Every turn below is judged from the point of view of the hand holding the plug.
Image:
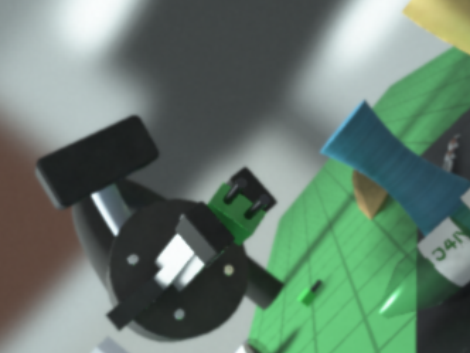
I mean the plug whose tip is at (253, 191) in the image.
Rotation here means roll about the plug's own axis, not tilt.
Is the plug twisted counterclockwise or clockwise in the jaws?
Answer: clockwise

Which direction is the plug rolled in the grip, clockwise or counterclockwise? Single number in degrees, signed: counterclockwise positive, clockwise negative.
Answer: -14.3
